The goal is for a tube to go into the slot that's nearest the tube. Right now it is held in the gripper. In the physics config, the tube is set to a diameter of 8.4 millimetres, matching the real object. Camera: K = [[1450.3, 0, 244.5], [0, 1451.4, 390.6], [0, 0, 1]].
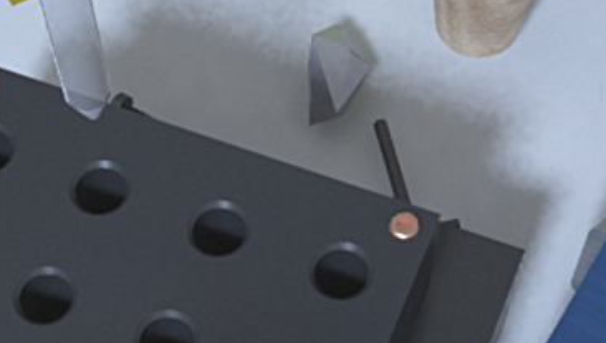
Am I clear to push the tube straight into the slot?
Not yet. Shift the tube 2.3 mm to the left and 1.3 mm nearer to the camera. Then slide it straight in.

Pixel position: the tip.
[93, 114]

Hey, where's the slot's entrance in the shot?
[100, 187]

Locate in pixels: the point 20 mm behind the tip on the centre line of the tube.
[77, 48]

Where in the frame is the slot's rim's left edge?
[74, 194]

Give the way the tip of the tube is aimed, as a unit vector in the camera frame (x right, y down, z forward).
[0.04, 0.38, 0.92]

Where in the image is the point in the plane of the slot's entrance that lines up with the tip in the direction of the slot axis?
[110, 179]
